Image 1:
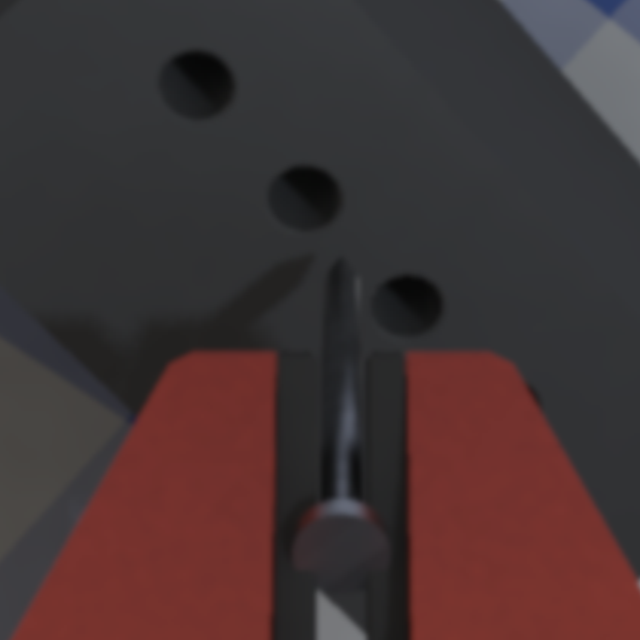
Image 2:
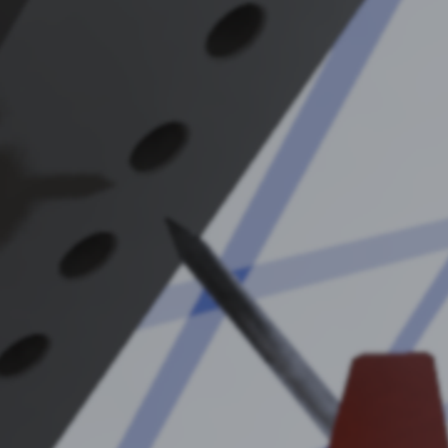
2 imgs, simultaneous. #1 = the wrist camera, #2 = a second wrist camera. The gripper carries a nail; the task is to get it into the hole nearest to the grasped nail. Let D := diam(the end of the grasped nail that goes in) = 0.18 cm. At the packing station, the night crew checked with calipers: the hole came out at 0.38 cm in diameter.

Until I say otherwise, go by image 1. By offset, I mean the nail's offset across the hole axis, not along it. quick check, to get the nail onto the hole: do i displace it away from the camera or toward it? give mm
toward the camera, 1.9 mm
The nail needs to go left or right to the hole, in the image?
Left
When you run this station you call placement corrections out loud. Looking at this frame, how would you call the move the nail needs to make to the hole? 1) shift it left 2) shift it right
1
